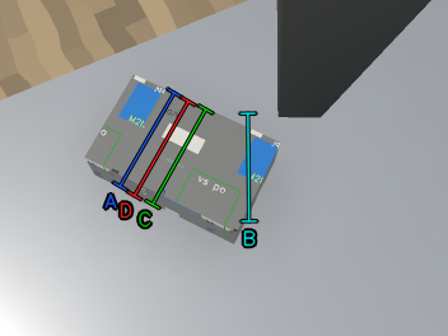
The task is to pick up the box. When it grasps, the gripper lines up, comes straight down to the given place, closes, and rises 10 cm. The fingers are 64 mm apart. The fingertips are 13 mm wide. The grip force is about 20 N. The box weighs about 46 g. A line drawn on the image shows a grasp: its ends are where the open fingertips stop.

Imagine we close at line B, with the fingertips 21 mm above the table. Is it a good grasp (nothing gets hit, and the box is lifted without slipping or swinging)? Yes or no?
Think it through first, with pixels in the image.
Open fingertips: (249, 221) and (247, 113)
Way in: a finger hits the box at (244, 216).
Answer: No
